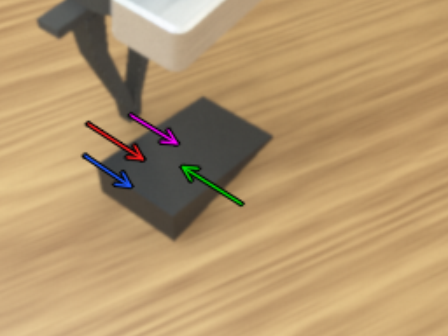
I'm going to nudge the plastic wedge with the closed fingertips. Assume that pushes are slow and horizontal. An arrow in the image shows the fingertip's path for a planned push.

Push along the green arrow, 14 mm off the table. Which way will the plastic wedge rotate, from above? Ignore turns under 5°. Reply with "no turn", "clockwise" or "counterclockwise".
no turn
